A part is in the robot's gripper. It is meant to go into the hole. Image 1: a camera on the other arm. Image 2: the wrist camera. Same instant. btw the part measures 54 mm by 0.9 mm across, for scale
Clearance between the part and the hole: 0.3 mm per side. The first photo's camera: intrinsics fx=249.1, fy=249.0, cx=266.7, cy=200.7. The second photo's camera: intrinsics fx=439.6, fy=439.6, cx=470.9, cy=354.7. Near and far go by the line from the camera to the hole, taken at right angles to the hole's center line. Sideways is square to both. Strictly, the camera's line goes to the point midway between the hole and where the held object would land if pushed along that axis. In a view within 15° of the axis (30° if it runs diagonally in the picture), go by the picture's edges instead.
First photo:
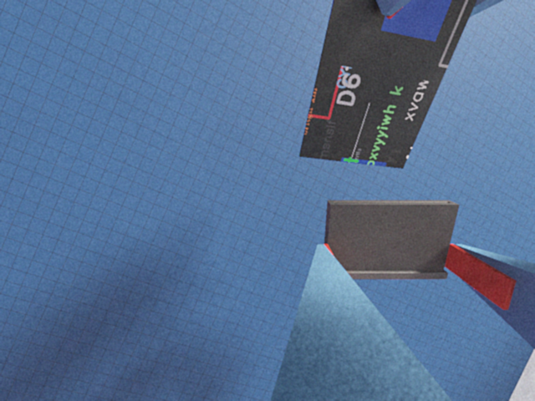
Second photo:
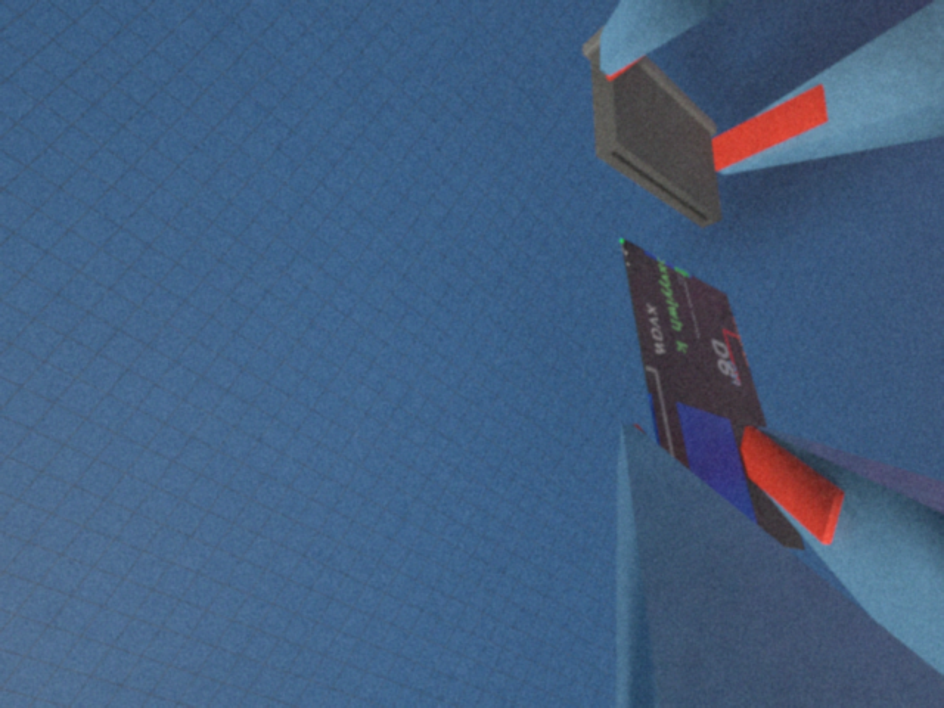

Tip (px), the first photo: (352, 162)
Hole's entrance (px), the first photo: (391, 202)
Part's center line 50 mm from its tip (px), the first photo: (392, 42)
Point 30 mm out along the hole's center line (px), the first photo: (401, 137)
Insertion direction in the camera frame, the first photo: [0.00, 0.95, 0.30]
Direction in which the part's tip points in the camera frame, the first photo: [-0.15, 0.87, 0.47]
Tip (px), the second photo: (677, 268)
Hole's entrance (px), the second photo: (665, 191)
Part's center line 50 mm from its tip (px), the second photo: (711, 405)
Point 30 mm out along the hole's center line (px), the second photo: (674, 280)
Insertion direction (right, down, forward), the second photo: [0.03, -0.97, 0.25]
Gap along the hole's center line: 17.8 mm
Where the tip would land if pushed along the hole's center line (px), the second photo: (672, 221)
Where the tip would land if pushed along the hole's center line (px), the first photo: (349, 197)

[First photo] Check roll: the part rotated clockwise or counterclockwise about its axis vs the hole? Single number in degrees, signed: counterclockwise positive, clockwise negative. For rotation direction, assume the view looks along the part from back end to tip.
6

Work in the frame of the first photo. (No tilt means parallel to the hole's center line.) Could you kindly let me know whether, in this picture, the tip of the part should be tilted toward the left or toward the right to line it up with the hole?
The tip should be tilted toward the right.

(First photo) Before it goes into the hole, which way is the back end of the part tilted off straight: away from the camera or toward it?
The back end is tilted 7° toward the camera.

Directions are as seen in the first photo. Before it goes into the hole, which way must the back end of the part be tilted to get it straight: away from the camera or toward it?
The back end must be tilted 7° away from the camera.

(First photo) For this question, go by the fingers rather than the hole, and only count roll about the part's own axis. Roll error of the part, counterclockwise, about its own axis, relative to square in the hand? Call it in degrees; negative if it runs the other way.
-31

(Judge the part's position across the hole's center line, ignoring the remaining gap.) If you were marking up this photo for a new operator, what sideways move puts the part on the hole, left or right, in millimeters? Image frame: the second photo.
Left, 1.2 mm
